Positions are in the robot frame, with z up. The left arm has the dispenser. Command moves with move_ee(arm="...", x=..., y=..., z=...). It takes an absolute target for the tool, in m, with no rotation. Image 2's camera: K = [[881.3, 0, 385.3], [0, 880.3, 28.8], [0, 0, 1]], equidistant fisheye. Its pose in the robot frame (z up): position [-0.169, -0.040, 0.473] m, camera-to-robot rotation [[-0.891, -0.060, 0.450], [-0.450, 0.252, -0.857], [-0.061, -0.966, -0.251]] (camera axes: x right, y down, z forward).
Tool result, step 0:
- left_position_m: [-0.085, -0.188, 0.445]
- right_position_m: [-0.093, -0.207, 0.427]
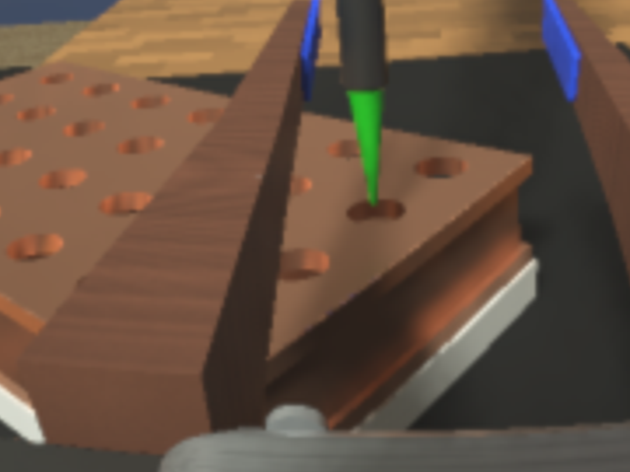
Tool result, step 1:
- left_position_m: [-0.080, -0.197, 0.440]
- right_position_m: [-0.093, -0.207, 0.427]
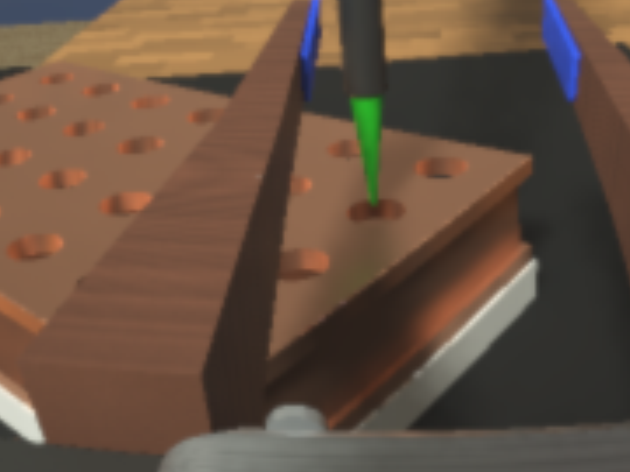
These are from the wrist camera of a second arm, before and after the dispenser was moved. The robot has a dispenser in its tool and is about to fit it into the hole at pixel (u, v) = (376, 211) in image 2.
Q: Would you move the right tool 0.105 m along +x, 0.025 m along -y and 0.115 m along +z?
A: move_ee(arm="right", x=0.012, y=-0.232, z=0.542)
